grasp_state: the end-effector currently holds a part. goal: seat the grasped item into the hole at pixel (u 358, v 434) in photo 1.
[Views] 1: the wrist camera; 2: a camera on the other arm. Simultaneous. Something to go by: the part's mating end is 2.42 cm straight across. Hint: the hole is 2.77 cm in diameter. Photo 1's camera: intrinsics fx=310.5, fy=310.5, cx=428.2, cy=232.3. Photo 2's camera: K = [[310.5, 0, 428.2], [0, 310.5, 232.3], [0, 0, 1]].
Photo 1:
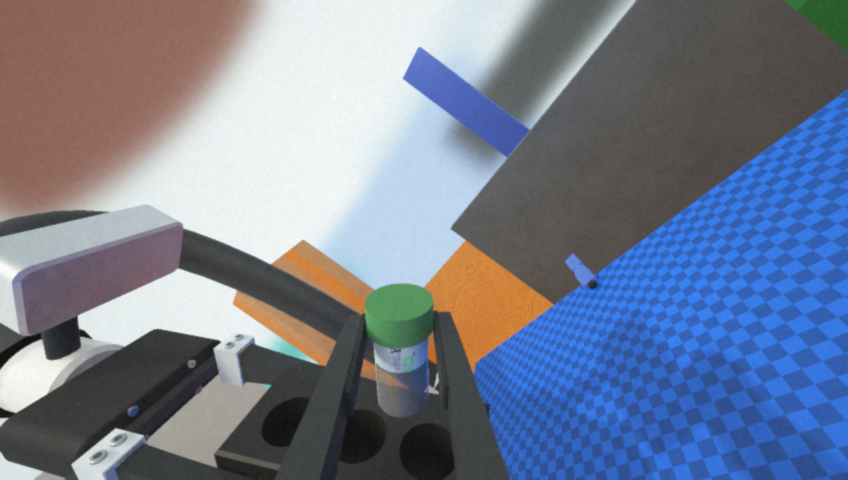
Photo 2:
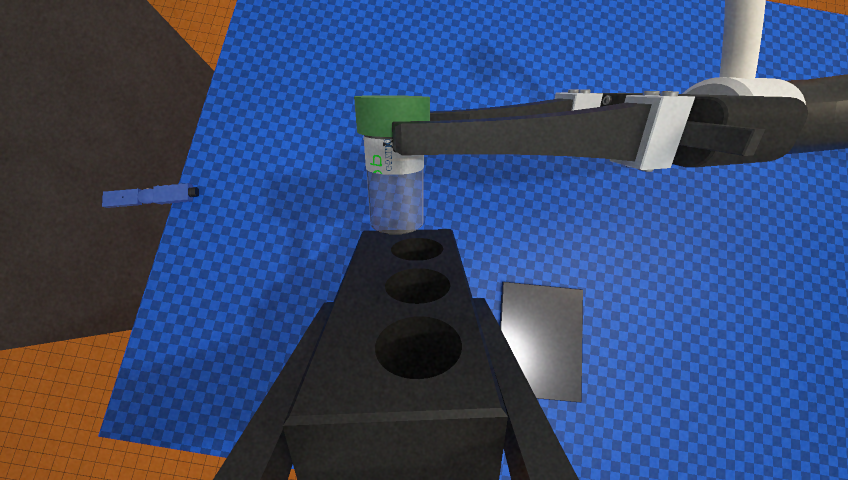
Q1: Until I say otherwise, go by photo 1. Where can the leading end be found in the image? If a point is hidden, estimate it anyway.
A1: (403,396)
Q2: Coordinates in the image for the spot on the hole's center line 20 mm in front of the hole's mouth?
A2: (356,403)
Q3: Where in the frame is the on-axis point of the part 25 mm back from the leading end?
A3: (401,354)
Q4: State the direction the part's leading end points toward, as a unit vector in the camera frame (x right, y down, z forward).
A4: [0.00, 0.94, 0.34]
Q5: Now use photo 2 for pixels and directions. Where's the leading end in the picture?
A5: (397,224)
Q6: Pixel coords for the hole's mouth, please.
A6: (417,284)
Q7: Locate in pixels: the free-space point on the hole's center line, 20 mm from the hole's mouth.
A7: (416,241)
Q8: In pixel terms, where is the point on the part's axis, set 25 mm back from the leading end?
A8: (395,170)
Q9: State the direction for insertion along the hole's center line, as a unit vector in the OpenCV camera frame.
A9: [0.00, 0.92, 0.39]
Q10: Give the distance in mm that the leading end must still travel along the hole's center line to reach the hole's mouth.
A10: 19.7 mm
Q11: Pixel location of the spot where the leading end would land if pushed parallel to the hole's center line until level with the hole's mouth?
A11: (398,262)
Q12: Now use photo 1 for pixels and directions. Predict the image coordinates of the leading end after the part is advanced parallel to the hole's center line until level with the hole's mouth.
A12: (402,426)
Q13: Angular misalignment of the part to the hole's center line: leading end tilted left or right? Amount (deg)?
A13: Right, 3 degrees
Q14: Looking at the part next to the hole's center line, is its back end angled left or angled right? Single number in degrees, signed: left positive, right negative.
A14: 3
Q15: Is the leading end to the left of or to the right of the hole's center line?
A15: Right
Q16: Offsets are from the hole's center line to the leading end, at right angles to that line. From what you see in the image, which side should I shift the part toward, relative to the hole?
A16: The left
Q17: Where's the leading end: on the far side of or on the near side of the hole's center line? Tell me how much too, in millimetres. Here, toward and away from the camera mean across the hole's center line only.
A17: Far side, 1.7 mm
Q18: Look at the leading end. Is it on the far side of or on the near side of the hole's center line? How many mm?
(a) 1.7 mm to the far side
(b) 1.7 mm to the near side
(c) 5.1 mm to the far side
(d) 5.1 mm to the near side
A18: a
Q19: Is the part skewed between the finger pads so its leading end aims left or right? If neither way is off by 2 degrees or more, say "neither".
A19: neither
